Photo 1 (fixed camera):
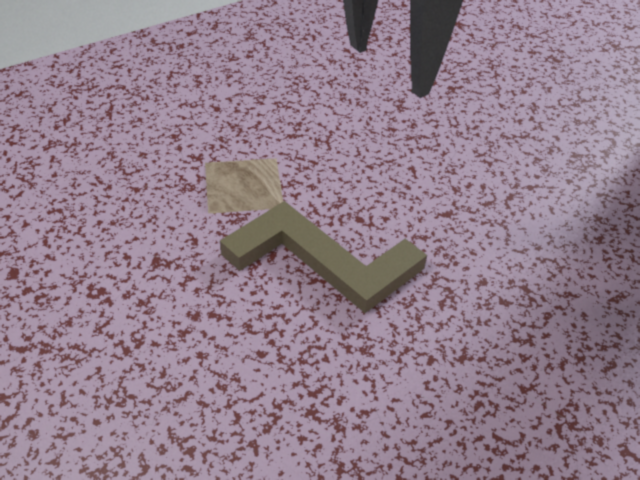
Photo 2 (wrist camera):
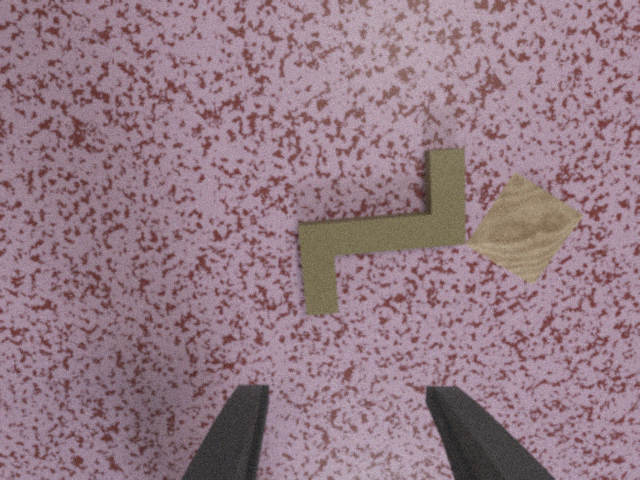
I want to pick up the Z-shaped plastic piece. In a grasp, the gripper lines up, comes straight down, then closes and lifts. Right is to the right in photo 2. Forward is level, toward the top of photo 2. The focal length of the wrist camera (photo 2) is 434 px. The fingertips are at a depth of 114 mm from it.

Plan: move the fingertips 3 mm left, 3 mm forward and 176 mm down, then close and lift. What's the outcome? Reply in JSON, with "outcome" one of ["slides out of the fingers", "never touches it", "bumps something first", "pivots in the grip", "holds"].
{"outcome": "bumps something first"}

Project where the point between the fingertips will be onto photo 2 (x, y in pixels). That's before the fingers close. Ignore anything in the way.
(321, 237)

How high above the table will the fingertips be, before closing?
4 mm

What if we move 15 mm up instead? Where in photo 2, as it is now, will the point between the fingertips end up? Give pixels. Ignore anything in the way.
(352, 429)

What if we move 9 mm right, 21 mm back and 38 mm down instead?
(363, 386)
